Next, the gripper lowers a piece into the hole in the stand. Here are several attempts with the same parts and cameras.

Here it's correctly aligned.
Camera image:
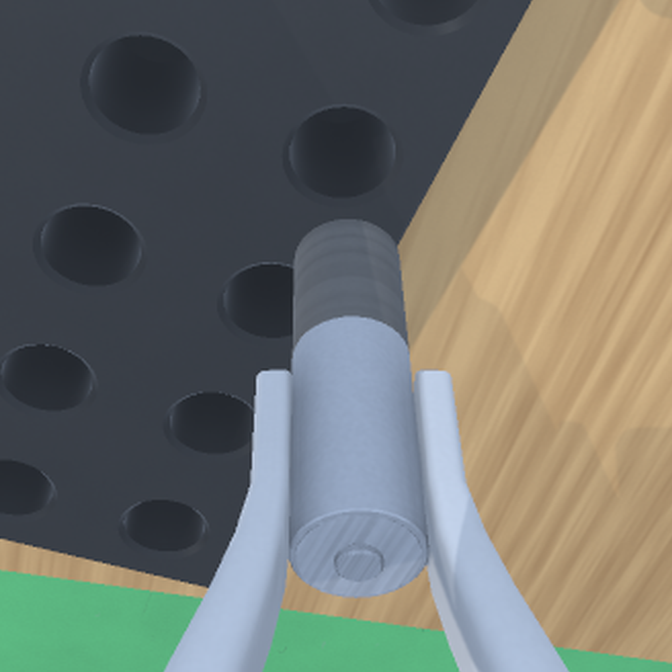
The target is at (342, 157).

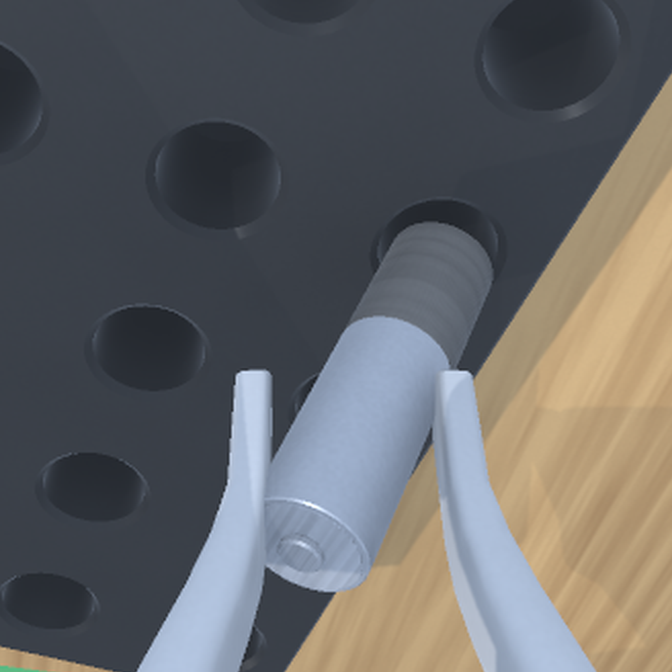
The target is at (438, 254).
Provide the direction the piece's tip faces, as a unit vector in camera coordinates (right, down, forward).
[0.36, -0.61, 0.70]

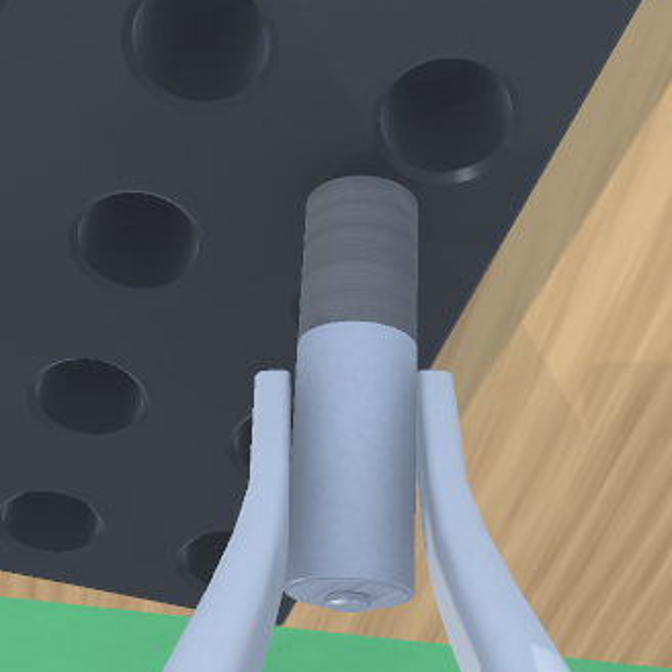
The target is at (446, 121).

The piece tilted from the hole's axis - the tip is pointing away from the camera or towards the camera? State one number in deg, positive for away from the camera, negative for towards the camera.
-21

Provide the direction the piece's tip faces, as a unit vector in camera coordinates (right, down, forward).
[0.05, -0.89, 0.46]

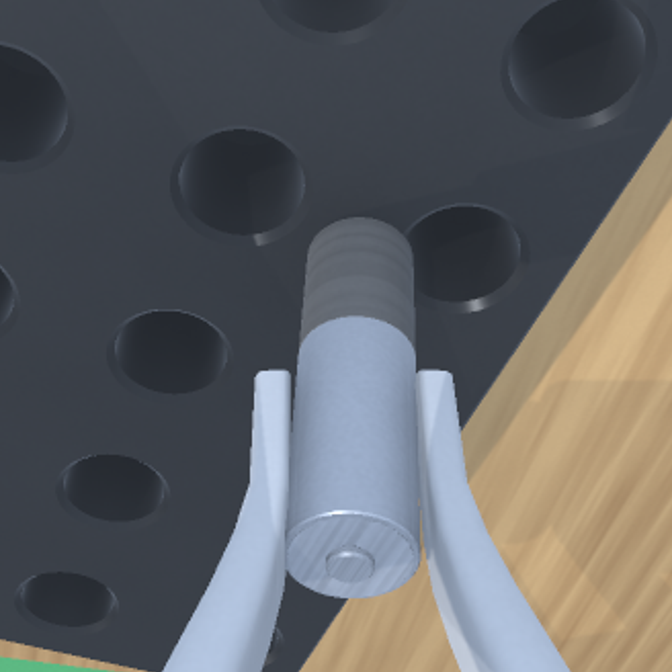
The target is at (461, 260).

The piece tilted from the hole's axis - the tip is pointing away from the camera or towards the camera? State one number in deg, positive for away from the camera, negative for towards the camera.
-1

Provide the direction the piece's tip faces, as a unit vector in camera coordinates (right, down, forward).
[0.05, -0.64, 0.76]

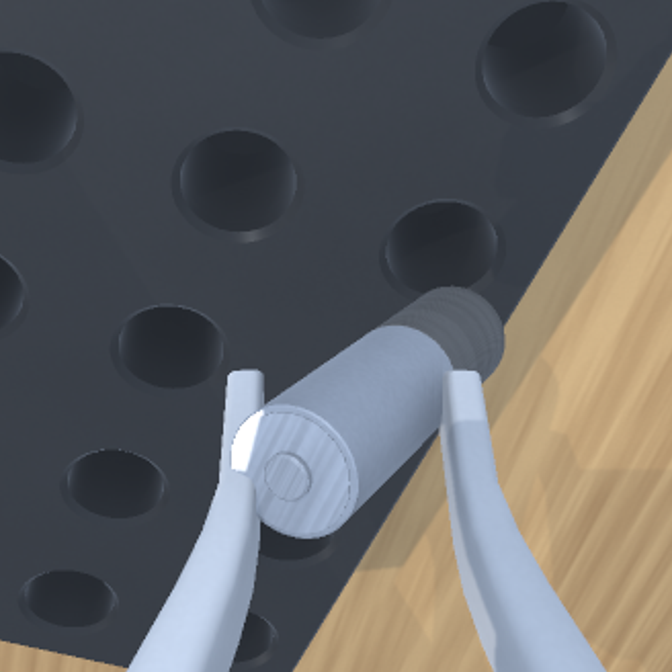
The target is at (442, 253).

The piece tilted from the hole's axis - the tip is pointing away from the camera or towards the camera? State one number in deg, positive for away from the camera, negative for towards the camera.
26

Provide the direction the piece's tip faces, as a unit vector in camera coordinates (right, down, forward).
[0.44, -0.25, 0.86]
